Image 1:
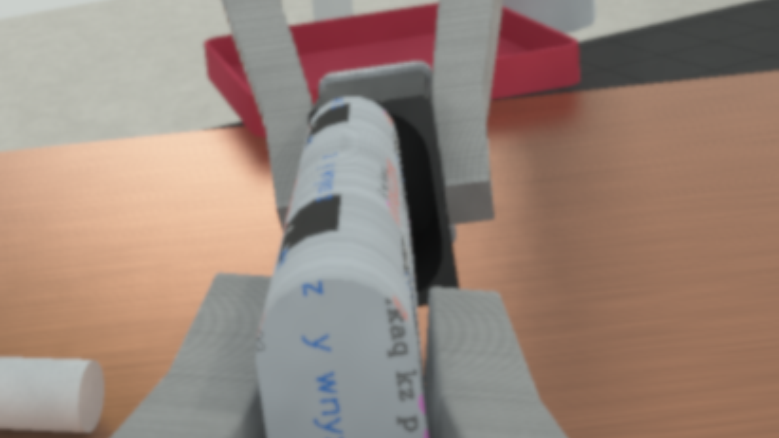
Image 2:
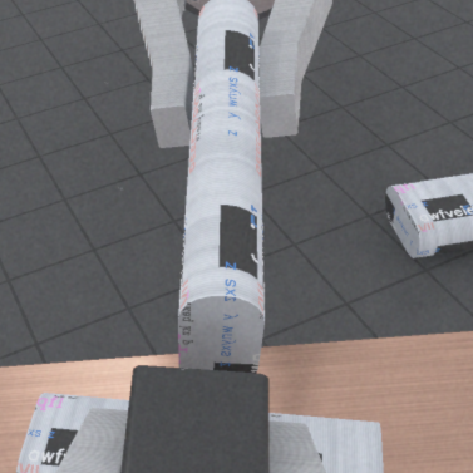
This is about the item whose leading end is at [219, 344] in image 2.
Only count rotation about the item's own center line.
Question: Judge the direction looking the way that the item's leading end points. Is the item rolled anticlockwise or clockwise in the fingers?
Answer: anticlockwise
